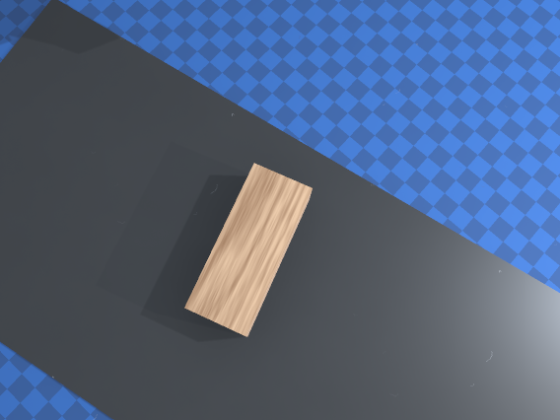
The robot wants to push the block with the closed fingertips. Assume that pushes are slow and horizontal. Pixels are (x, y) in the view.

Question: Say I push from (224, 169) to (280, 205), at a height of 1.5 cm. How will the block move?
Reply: It slides, and turns clockwise by about 30° (seen from above).
